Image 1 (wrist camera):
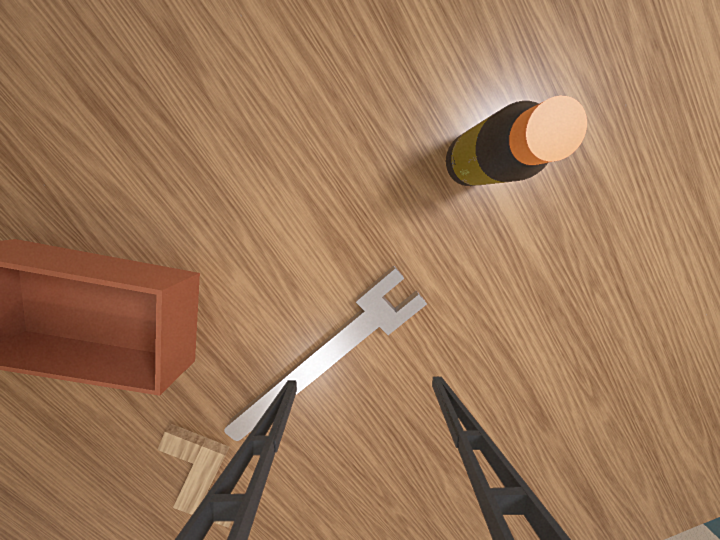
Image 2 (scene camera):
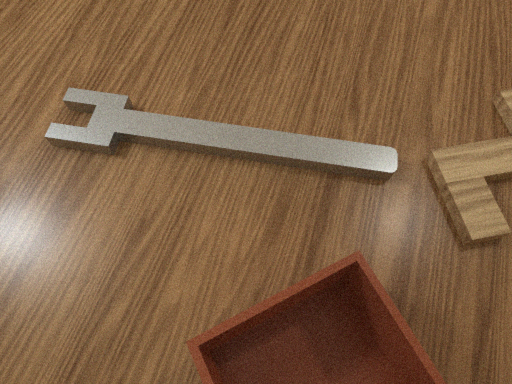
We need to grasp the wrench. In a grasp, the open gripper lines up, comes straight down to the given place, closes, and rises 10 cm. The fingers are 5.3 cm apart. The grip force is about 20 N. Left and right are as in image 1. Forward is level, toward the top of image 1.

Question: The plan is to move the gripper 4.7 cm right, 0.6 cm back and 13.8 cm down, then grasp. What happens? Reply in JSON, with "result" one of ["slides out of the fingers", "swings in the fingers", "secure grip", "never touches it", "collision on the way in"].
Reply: {"result": "collision on the way in"}

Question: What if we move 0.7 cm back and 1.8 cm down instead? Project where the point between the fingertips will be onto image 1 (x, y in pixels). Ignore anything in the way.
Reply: (363, 370)

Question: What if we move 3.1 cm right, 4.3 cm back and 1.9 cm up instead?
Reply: (449, 518)

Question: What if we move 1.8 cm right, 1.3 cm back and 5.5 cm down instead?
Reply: (392, 342)

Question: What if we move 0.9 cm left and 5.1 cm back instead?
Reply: (343, 484)
